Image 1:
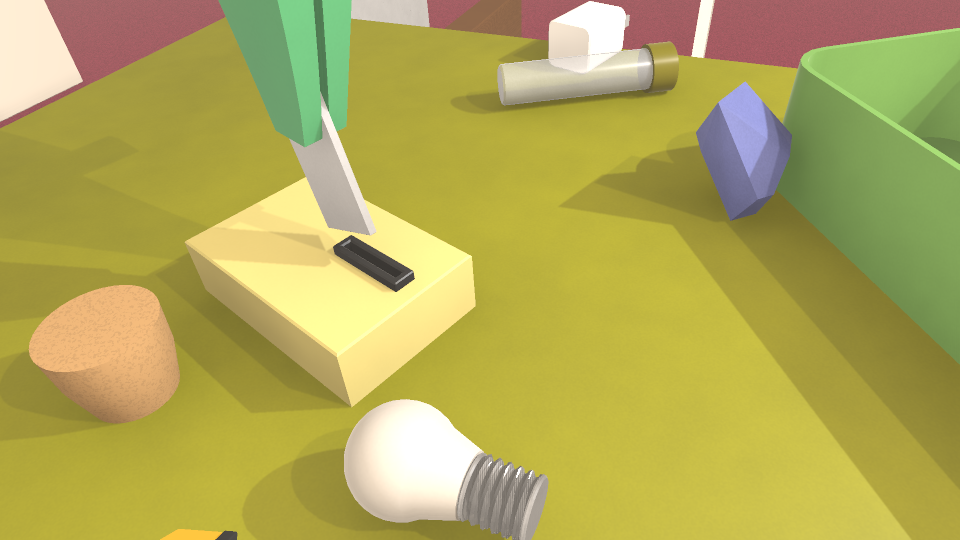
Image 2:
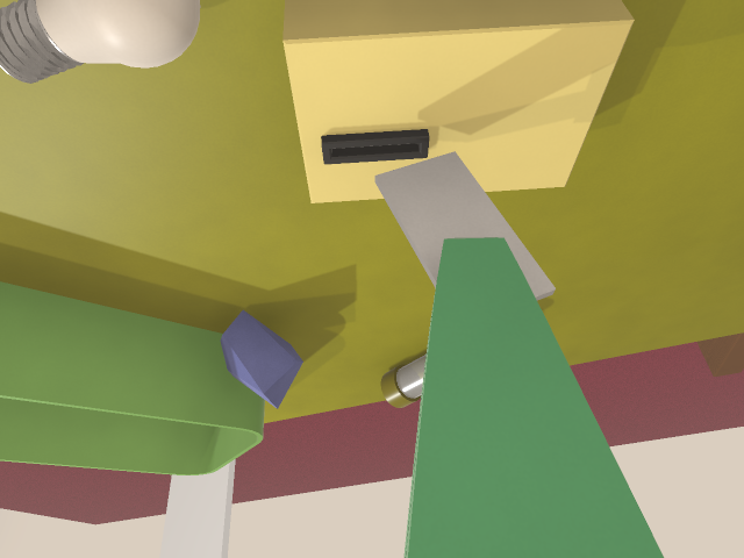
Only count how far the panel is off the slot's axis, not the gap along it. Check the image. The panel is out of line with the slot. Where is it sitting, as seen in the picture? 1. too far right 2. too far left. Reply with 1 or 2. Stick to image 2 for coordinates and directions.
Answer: 1

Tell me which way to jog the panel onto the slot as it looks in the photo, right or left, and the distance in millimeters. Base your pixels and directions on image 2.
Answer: Left, 10.5 millimeters

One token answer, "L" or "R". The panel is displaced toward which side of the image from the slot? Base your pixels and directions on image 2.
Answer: R

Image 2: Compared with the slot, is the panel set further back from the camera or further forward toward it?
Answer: Further back

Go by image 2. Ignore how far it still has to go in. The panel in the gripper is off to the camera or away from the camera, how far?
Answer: Away from the camera, 3.1 mm.

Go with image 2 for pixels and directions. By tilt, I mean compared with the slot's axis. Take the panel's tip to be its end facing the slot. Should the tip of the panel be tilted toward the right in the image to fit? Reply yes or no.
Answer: yes

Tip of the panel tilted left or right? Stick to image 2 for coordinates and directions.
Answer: Left
